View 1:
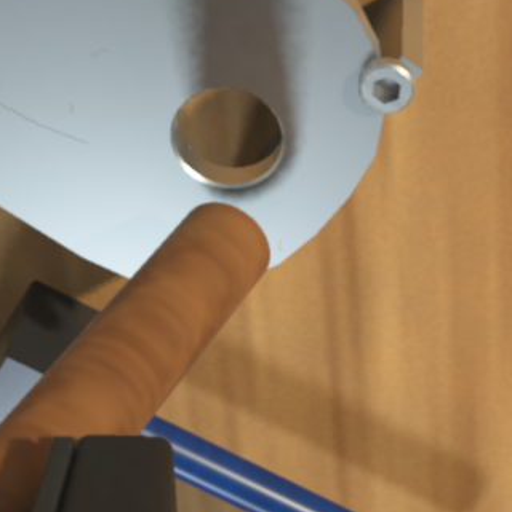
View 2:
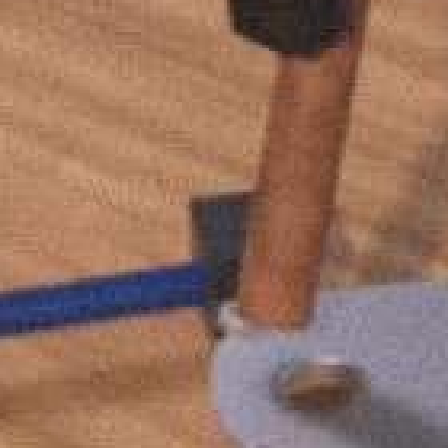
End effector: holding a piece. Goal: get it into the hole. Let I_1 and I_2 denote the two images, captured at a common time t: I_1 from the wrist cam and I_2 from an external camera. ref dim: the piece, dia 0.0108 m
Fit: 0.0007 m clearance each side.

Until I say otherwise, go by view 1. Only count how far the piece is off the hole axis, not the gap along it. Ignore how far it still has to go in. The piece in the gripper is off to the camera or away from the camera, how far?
Away from the camera, 9.4 mm.
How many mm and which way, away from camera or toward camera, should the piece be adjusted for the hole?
9.4 mm toward the camera.
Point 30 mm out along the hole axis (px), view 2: (313, 196)
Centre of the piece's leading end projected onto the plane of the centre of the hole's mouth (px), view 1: (232, 212)
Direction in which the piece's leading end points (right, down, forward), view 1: [0.35, -0.52, 0.78]
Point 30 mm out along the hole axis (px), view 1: (195, 285)
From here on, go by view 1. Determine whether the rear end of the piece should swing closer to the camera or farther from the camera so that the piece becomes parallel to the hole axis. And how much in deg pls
6° closer
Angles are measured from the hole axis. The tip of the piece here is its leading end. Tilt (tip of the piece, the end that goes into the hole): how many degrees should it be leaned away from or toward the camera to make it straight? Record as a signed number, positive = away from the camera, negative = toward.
6°
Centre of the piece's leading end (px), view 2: (272, 317)
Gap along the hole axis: 6.8 mm
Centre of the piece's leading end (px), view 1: (226, 243)
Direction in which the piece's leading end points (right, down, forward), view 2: [-0.19, 0.95, 0.23]
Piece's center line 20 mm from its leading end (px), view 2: (297, 179)
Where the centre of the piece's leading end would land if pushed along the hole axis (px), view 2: (274, 359)
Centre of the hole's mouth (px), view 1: (227, 138)
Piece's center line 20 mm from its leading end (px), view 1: (141, 345)
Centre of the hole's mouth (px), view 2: (324, 384)
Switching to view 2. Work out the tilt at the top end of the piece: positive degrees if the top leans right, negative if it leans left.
+13°
